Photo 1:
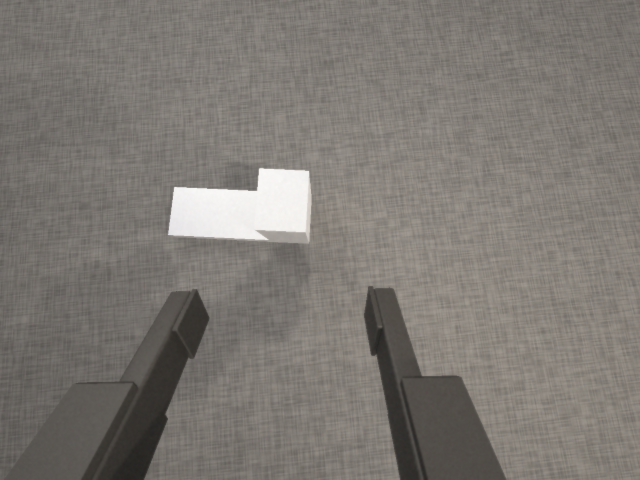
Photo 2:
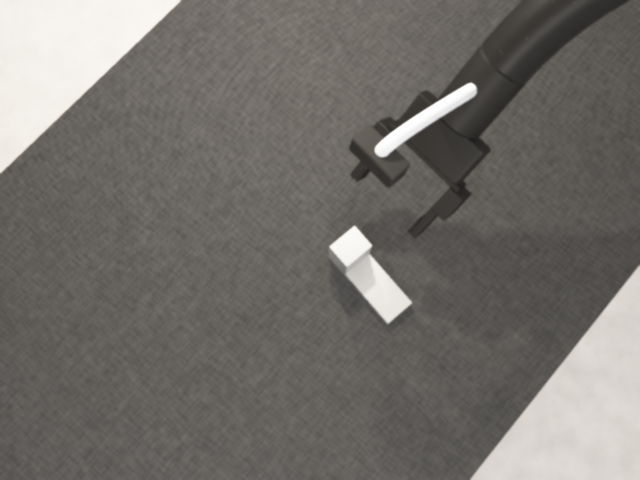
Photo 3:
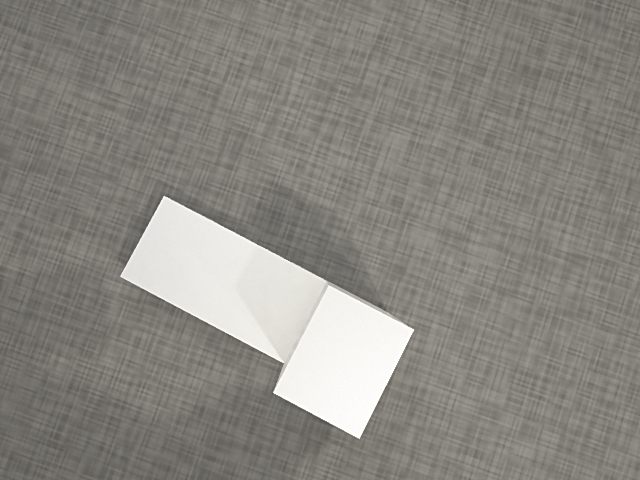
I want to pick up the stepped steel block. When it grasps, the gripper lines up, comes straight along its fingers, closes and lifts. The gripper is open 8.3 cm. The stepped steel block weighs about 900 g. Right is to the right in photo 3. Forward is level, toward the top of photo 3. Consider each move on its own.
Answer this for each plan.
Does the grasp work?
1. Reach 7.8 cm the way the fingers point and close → Yes.
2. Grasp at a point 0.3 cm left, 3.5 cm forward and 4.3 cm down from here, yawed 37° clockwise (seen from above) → No.
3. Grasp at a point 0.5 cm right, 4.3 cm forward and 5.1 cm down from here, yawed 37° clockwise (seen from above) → No.
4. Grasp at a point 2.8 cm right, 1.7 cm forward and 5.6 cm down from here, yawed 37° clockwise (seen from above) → No.
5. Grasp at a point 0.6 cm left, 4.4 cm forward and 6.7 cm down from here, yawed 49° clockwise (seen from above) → No.
